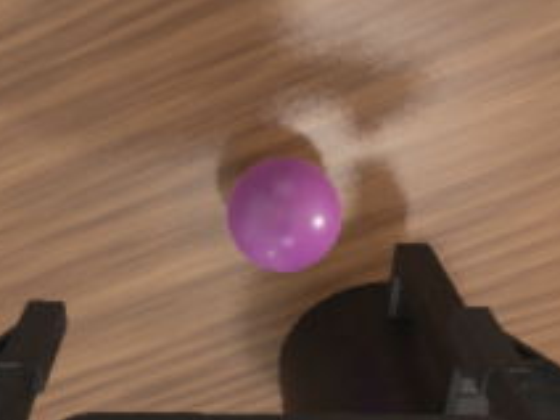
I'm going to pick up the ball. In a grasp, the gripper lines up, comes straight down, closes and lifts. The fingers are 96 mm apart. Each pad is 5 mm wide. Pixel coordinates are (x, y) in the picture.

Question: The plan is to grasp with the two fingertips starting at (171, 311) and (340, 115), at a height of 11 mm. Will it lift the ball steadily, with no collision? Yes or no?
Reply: Yes
